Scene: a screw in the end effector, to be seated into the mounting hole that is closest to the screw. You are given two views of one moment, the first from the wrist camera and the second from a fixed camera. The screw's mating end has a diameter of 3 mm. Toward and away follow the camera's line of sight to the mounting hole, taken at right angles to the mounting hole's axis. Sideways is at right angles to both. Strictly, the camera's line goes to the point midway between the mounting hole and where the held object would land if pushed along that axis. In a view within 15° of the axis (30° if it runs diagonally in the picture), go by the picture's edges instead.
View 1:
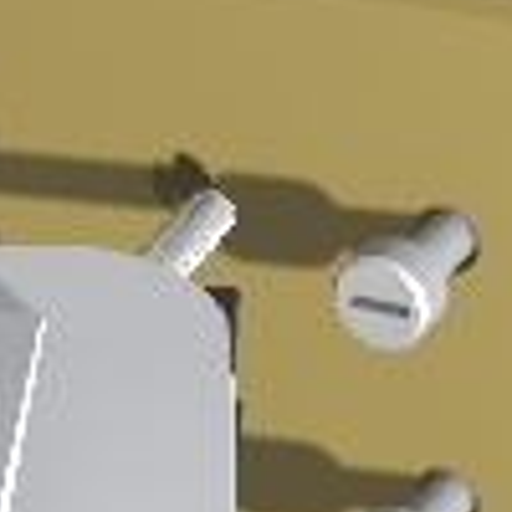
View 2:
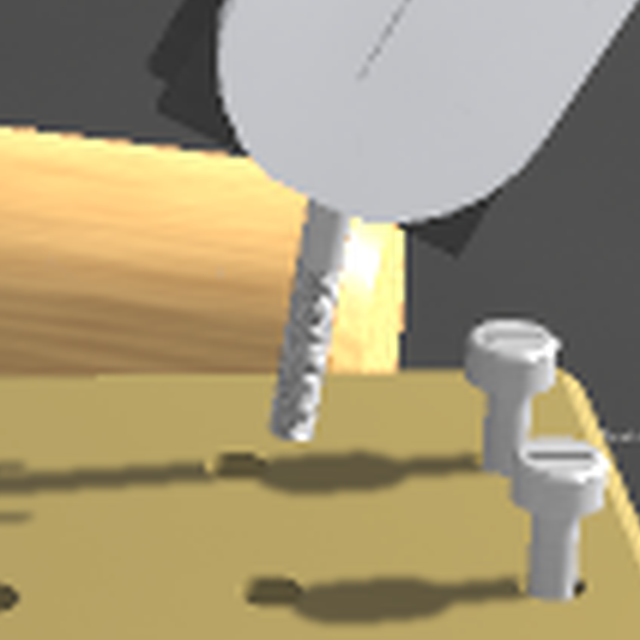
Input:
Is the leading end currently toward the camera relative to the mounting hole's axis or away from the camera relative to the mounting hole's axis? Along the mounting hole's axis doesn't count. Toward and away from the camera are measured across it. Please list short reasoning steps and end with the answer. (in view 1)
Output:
View 1: leading end at (211,211), mounting hole at (182,184)
View 2: leading end at (290,432), mounting hole at (236,466)
Let g be the gap along the axis, d the offset away from view 1's camera, and s the offset downward in view 1
s ≈ 2.3 mm
In view 1 it looks -0.3 mm out along the axis: 0.64 g + 0.77 d - 0.01 s = -0.3
In view 2 it looks 2.3 mm out along the axis: 0.9 g - 0.34 d - 0.27 s = 2.3
Solving: g = 2.4 mm, d = -2.3 mm
Final answer: Toward
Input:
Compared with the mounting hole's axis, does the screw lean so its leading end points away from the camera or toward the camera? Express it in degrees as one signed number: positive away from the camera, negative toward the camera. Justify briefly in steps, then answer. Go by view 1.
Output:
If it were straight, the screw would be seen about 39° from end-on
It's seen about 35° from end-on
Its rear end leans 39 - 35 = 4° toward the camera, so its leading end points away from the camera
Final answer: 4
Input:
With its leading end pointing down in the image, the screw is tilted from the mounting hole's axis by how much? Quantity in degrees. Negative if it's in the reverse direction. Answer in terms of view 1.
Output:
-4
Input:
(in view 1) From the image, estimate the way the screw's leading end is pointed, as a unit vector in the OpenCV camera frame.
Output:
[0.35, -0.43, 0.83]
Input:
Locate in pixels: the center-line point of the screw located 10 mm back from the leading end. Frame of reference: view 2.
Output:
(315,288)
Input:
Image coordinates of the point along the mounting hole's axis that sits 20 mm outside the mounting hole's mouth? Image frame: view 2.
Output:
(249,175)
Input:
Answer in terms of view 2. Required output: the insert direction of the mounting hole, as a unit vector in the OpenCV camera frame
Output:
[-0.05, 0.93, 0.37]
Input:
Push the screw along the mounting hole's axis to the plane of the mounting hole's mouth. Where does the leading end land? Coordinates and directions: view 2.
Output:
(288,466)
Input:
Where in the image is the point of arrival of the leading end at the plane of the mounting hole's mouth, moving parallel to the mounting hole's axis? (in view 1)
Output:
(231,195)
